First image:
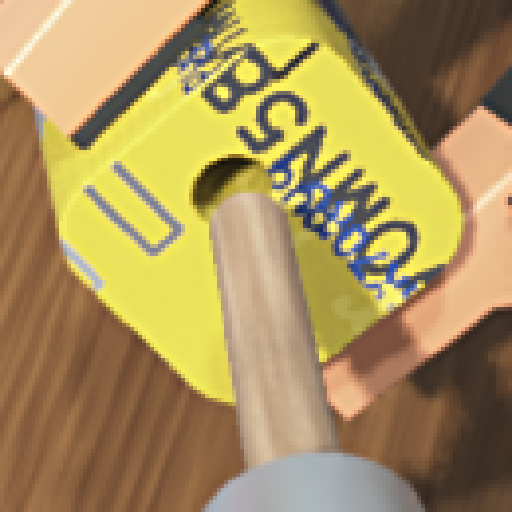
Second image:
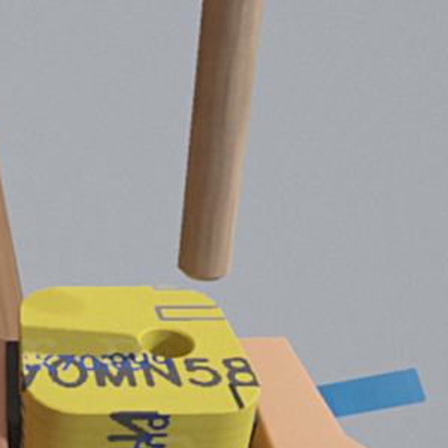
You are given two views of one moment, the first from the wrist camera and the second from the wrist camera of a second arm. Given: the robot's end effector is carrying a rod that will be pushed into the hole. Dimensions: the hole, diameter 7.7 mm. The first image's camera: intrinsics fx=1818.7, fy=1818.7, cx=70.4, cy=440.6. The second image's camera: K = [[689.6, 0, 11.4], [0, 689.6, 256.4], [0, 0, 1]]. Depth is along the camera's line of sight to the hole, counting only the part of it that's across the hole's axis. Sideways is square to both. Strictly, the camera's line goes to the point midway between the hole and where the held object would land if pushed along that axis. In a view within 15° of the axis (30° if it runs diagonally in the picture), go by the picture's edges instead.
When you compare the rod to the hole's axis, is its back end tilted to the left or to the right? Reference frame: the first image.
left

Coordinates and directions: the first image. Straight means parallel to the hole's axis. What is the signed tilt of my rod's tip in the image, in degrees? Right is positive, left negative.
5°

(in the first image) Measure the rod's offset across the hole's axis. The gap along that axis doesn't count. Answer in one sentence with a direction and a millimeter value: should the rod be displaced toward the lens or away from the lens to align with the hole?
It should be displaced 3.7 mm away from the lens.

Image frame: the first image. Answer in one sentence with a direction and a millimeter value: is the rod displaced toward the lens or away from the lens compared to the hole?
It is displaced 3.7 mm toward the lens.

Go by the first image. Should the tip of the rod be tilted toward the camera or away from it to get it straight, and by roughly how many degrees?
Away from the camera, 2°

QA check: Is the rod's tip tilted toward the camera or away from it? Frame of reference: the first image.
The tip is tilted 2° toward the camera.
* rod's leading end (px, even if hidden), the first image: (247, 220)
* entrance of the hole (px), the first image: (233, 194)
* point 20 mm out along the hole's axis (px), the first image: (273, 298)
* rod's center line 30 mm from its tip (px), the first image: (287, 428)
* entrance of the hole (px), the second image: (166, 341)
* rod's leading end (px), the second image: (202, 274)
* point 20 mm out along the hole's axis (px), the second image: (182, 218)
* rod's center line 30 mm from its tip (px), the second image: (227, 48)
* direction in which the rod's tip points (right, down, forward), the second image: [0.00, 0.93, 0.37]
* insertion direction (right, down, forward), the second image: [-0.01, 0.89, 0.46]
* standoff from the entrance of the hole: 12.2 mm
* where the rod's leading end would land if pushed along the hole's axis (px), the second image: (191, 347)
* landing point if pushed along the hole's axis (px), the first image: (224, 161)

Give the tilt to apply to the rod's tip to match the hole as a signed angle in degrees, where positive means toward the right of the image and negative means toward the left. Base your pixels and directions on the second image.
-2°

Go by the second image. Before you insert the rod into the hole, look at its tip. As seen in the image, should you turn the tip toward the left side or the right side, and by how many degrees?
The left side, 2 degrees

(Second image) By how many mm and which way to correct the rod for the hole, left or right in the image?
3.7 mm left

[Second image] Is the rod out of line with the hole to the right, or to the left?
right
